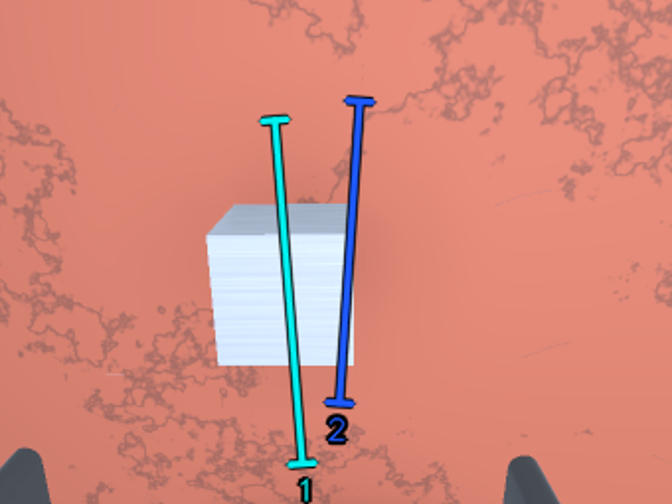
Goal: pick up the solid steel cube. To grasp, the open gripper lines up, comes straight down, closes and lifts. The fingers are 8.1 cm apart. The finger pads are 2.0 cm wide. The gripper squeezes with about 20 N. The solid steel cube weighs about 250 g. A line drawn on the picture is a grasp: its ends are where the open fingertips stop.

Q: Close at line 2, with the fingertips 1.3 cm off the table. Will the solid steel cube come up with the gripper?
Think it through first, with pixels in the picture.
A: Open fingertips: (339, 402) and (359, 101)
Way in: clear.
The fingers overlap it by 1.8 cm from their tips.
Width at the pads: 3.1 cm
Once gripped, the pads press on it head-on.
Weight: about 250 g
Center of mass: (288, 278), 1.3 cm horizontally from the middle of where it's gripped
The pads can hold that.
Answer: Yes
